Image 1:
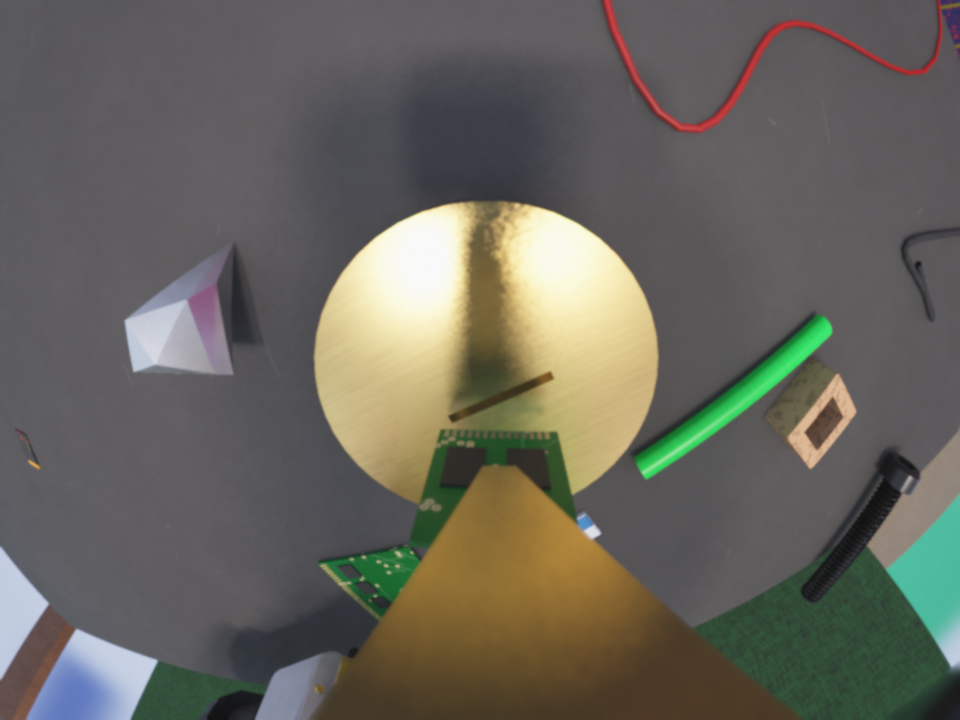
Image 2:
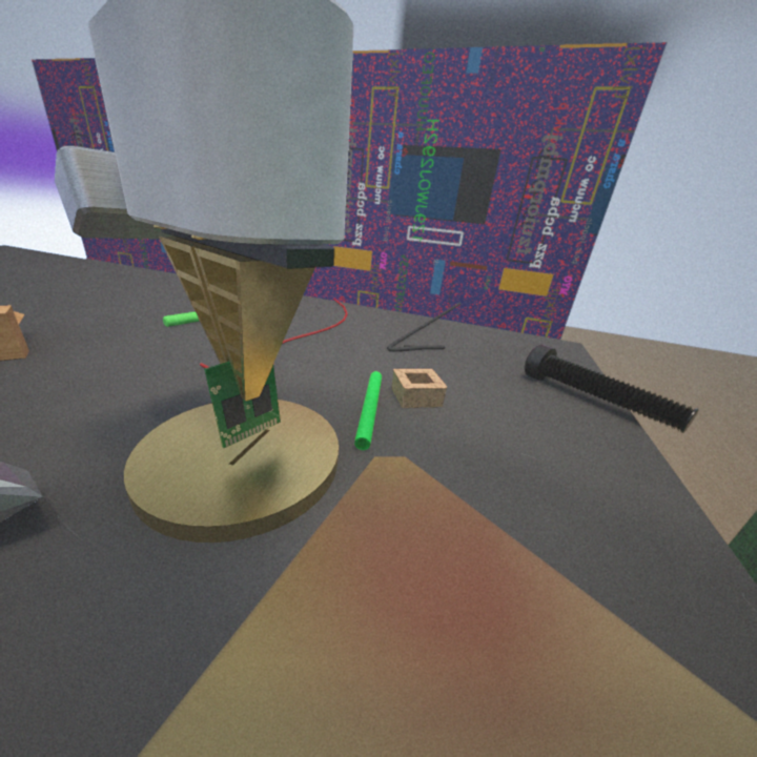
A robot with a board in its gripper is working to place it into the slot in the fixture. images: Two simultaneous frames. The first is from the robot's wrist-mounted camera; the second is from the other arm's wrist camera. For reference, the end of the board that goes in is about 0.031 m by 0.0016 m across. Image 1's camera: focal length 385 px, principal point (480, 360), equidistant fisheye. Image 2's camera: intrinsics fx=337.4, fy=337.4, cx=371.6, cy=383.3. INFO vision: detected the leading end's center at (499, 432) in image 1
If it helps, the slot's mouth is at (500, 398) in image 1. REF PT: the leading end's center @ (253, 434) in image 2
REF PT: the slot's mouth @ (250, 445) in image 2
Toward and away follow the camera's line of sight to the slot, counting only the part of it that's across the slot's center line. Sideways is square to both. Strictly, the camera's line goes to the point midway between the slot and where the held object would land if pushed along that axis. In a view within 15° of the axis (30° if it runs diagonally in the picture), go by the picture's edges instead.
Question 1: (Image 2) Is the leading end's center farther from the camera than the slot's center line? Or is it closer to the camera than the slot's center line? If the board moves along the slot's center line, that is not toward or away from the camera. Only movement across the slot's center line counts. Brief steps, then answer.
Image 2: leading end at (253, 434), slot at (250, 445)
Image 1: leading end at (499, 432), slot at (500, 398)
Let g be the gap along the axis, d the offset away from image 2's camera, and s the offset to the right in image 2
s ≈ 1.6 mm
In image 2 it looks 5.5 mm out along the axis: 0.8 g + 0.6 d = 5.5
In image 1 it looks 9.2 mm out along the axis: 0.47 g - 0.74 d + 0.48 s = 9.2
Solving: g = 10.4 mm, d = -4.8 mm
So: Closer
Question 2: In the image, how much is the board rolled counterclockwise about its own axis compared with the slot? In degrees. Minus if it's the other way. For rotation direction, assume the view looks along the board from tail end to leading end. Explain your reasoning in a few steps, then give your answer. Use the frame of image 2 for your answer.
Across its leading end, its midline runs from (222, 448) to (280, 421)
Matched to the slot, that would run from (233, 453) to (270, 418)
So it's rolled about 26° clockwise
So: -26
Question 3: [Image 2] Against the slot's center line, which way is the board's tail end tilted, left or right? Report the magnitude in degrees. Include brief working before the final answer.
Leading end at (253, 434)
10 mm back along its center line: (250, 417)
If it were straight, that would be at (251, 417)
The difference has a component of 1.5 px left
At about 2.19 px/mm, that's 1.5 / 2.19 = 0.7 mm
Its tail end leans asin(0.7 / 10) = 4° that way, so its leading end points right
So: Left, 4 degrees
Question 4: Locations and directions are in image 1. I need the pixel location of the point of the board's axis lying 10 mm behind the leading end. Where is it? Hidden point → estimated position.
(498, 454)
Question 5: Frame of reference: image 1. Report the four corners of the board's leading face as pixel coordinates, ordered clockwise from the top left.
(440, 428), (557, 431), (556, 436), (441, 433)
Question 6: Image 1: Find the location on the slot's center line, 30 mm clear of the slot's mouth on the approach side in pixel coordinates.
(506, 463)
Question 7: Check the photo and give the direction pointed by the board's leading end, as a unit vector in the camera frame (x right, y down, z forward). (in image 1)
[0.06, -0.35, 0.94]
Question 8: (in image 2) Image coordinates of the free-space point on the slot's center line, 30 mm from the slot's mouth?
(246, 395)
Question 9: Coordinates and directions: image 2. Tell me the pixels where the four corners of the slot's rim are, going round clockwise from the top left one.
(228, 464), (265, 428), (270, 430), (233, 465)
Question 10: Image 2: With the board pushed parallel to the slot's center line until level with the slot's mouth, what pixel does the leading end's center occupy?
(254, 450)
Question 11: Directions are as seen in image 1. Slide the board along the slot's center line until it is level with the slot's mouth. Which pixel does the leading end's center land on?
(497, 413)
